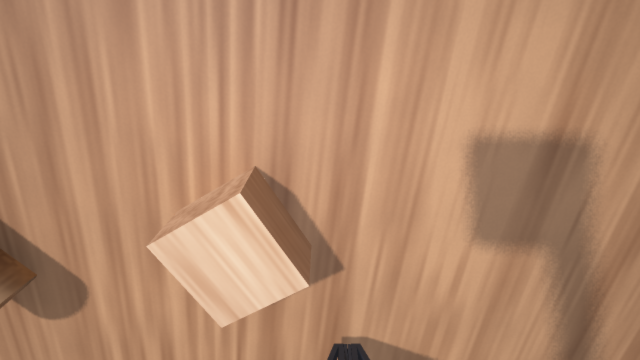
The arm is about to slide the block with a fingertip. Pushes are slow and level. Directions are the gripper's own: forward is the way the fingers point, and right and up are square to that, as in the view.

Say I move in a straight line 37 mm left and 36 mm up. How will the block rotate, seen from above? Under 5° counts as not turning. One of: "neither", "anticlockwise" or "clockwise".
clockwise
